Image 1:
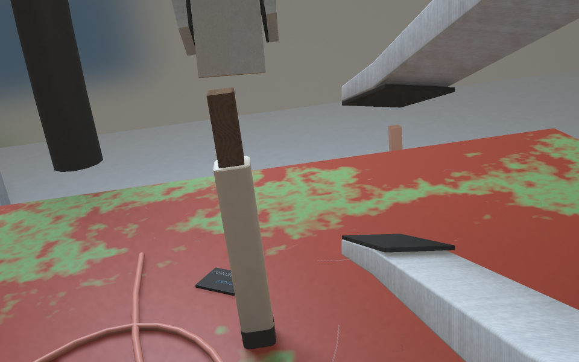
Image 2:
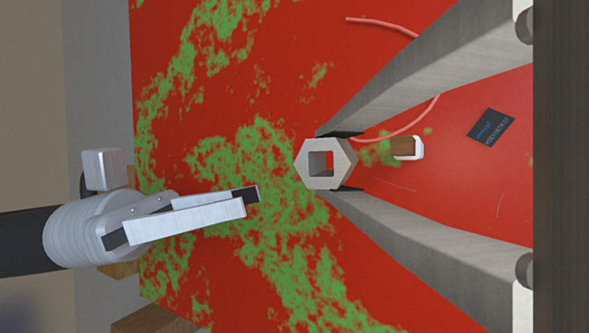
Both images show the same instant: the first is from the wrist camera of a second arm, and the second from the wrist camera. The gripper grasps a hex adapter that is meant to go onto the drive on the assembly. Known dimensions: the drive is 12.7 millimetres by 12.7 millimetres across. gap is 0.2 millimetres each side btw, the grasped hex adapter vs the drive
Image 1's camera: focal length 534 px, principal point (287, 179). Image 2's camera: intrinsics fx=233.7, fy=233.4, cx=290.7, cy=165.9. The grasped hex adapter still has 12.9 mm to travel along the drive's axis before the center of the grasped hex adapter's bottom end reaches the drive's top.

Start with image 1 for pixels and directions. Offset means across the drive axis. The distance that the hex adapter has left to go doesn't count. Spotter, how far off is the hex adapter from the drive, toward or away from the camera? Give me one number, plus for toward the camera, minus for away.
+38.4 mm
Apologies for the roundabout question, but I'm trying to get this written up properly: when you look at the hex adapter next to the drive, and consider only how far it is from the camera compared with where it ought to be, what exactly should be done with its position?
Move it farther from the camera
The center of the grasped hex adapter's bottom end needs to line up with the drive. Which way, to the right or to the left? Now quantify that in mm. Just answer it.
Left, 6.4 mm
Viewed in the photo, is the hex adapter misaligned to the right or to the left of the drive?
Right
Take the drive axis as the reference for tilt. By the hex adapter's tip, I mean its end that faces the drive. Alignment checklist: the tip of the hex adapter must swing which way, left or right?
right
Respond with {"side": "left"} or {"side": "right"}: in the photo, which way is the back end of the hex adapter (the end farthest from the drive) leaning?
{"side": "right"}
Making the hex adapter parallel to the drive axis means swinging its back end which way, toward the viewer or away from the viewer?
Toward
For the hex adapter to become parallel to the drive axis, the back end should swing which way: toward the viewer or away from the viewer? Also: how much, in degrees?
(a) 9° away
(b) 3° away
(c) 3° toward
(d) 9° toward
d
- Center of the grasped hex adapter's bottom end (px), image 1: (232, 75)
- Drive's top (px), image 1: (220, 91)
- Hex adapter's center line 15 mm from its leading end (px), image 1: (229, 36)
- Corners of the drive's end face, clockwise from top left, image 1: (207, 90), (233, 87), (233, 92), (206, 95)
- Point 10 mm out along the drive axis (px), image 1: (217, 70)
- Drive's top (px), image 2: (401, 145)
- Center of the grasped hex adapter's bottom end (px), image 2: (335, 159)
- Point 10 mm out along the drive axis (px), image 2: (399, 145)
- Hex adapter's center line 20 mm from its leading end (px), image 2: (329, 161)
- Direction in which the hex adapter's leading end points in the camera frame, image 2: [0.37, -0.08, 0.93]
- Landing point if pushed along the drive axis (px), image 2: (342, 159)
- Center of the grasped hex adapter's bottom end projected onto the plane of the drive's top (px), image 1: (237, 106)
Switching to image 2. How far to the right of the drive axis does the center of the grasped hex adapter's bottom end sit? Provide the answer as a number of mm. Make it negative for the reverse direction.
-37.9
